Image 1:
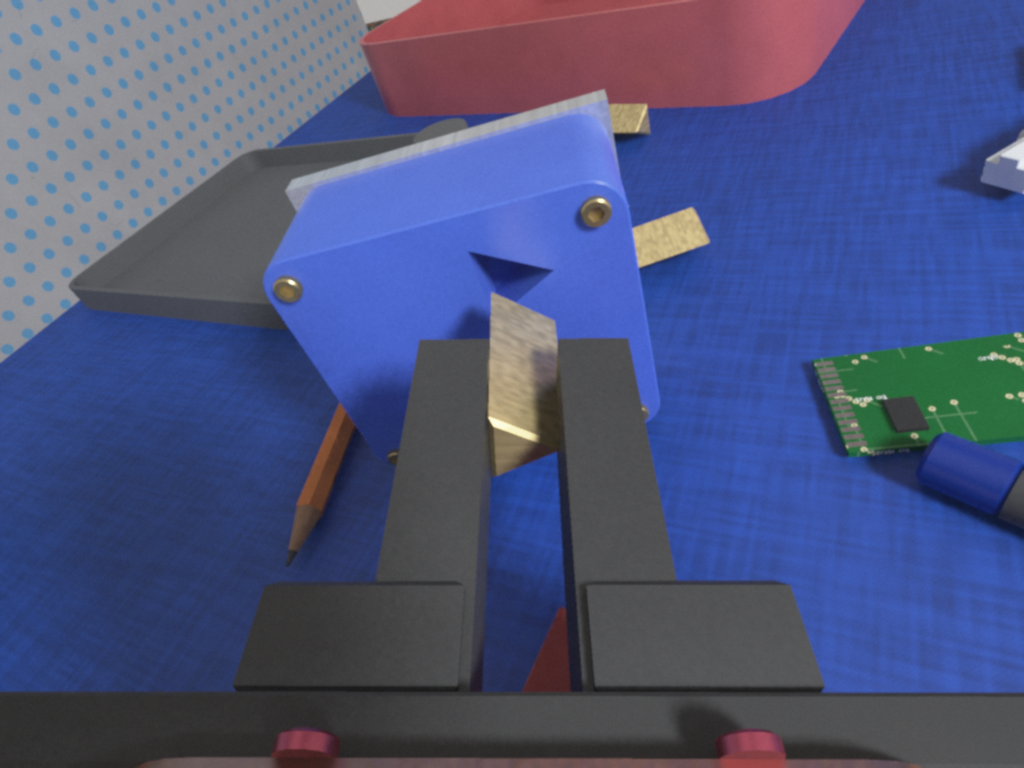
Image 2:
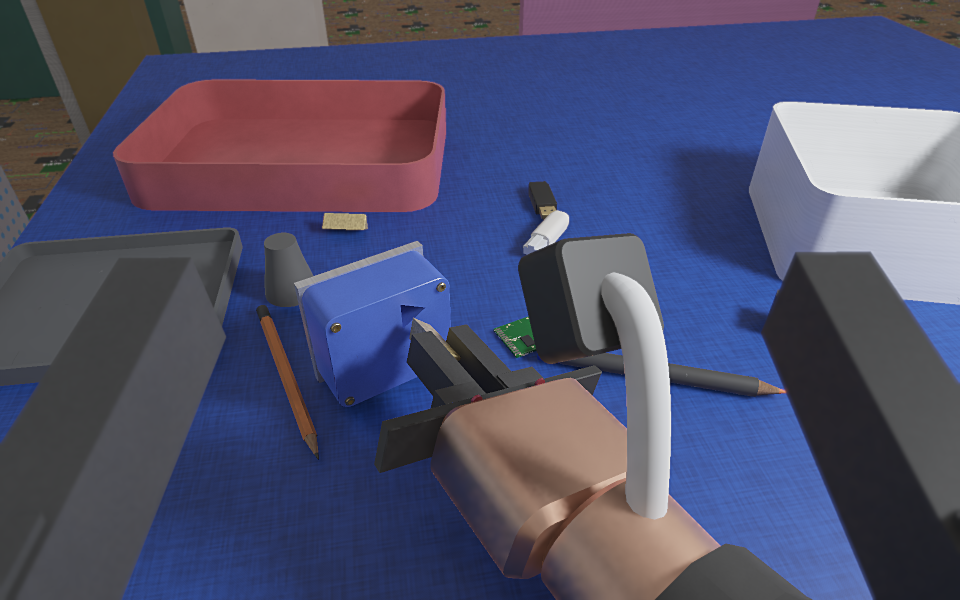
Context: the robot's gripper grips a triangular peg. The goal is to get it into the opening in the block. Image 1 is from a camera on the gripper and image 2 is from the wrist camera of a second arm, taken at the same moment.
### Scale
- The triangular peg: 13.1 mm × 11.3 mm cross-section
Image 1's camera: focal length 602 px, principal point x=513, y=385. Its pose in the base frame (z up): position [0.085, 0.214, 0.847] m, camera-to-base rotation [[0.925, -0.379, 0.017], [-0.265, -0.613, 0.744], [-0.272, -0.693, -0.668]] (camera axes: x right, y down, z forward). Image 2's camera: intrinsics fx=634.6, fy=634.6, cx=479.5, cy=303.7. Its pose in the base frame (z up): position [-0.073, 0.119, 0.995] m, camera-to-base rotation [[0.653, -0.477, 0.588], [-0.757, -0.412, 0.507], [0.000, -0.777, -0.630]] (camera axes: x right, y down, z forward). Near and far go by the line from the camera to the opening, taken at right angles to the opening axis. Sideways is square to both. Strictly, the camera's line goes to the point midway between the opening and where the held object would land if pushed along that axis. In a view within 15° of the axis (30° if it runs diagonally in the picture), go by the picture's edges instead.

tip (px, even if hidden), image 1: x=513, y=319
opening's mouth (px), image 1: x=505, y=281
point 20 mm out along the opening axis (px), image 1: x=503, y=352
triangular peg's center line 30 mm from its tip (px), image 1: x=516, y=440
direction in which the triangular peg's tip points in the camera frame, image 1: [-0.01, -0.67, 0.74]
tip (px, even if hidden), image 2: x=416, y=326
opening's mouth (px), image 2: x=409, y=313
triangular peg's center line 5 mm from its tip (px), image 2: x=421, y=331
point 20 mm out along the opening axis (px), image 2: x=428, y=335
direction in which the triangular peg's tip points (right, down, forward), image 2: [-0.57, -0.50, 0.66]
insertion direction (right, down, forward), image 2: [-0.55, -0.53, 0.65]
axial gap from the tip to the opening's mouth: 6.2 mm
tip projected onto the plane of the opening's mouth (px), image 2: x=410, y=319
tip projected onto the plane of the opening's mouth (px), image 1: x=513, y=299
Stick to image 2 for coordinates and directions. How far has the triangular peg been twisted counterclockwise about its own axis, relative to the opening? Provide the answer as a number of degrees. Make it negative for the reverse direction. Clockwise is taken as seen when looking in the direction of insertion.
-15
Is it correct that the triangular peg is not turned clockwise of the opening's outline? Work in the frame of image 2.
No
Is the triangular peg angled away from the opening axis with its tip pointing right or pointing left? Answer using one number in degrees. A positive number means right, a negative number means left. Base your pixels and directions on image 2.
-2
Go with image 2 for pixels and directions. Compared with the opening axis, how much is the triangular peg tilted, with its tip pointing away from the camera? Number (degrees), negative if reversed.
+1
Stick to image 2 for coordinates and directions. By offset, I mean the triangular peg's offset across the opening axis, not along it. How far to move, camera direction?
4.0 mm toward the camera.
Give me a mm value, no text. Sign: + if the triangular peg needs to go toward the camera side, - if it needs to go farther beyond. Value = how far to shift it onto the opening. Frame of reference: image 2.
4.0
